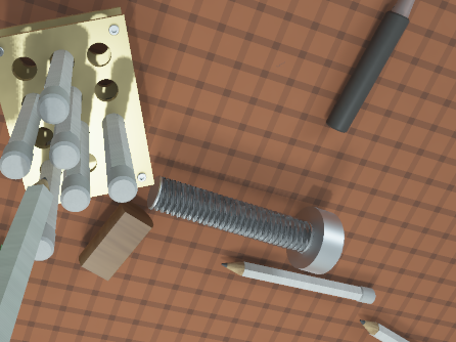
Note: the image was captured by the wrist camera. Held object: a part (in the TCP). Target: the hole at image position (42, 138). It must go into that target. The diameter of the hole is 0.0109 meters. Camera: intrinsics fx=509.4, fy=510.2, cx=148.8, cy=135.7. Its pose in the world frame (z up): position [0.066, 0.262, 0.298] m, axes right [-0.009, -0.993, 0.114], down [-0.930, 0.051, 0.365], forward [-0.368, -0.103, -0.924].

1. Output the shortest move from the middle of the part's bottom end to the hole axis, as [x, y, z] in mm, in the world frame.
[-8.2, 6.1, 0.0]
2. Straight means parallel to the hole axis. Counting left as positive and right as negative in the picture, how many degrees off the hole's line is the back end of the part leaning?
5°
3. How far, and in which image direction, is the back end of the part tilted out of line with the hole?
5° to the left
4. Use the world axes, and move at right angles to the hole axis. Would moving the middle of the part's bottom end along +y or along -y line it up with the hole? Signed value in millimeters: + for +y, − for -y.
6.1
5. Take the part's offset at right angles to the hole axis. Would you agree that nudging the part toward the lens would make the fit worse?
Yes
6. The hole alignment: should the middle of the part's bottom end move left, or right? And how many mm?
3.8 mm left
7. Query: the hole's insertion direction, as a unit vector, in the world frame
[0.00, 0.00, -1.00]
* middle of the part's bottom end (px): (44, 178)
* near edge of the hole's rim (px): (44, 127)
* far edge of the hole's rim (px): (40, 148)
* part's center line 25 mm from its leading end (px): (31, 214)
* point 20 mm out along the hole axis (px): (39, 155)
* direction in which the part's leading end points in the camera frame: [-0.03, -0.36, 0.93]
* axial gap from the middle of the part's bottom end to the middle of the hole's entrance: 59.7 mm
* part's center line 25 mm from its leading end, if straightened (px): (38, 214)
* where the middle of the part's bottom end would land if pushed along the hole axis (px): (54, 120)
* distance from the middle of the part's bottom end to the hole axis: 10.2 mm
